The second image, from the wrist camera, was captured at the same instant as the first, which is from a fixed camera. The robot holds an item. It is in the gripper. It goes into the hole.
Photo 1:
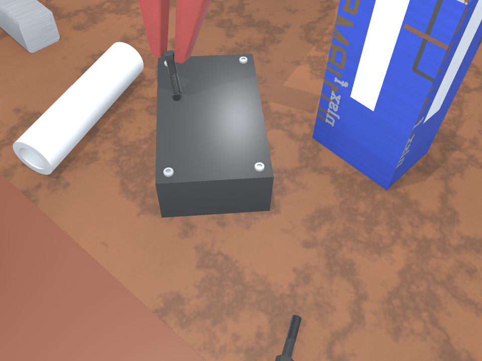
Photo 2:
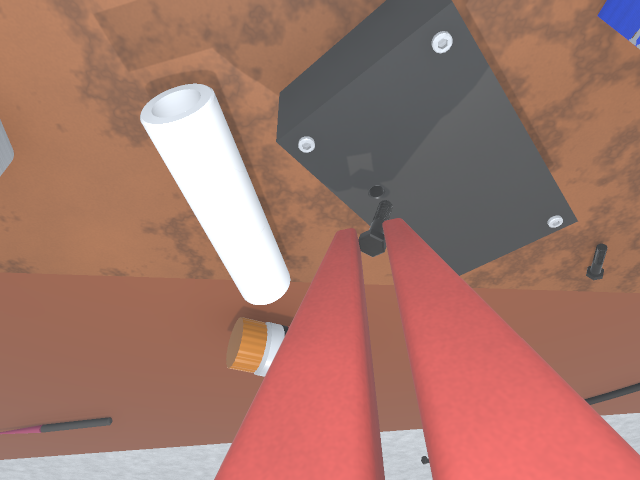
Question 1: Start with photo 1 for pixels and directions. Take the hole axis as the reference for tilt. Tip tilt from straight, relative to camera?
21° toward the camera.
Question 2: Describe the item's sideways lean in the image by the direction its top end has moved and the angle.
Left, 7°
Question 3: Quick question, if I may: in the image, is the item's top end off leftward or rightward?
It is off 7° leftward.
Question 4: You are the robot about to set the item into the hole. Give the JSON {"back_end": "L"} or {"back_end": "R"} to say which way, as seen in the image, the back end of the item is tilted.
{"back_end": "L"}
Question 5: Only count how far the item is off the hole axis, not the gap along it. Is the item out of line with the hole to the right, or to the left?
right
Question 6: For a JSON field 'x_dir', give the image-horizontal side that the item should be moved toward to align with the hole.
left
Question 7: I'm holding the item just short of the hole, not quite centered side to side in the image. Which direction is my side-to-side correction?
Leftward.
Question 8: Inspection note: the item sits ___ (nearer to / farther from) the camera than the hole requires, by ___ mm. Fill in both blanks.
Nearer to, 2.2 mm
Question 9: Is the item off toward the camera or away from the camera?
toward the camera
